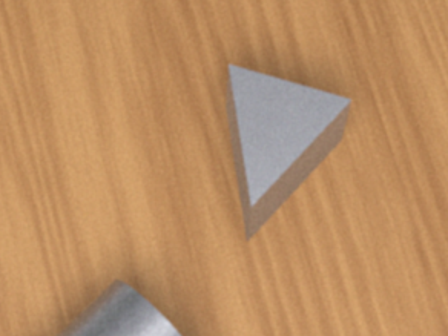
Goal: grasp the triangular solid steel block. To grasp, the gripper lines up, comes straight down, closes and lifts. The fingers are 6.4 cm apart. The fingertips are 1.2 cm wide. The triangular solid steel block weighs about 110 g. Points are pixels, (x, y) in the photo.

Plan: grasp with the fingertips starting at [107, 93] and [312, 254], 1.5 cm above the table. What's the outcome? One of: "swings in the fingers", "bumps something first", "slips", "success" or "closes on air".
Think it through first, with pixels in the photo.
Way in: clear.
The fingers overlap it by 1.3 cm from their tips.
Width at the pads: 0.9 cm
Once gripped, the pads press on it about 25° from head-on.
Weight: about 110 g
Center of mass: [274, 143], 1.6 cm horizontally from the middle of where it's gripped
The pads can hold that.
Answer: success
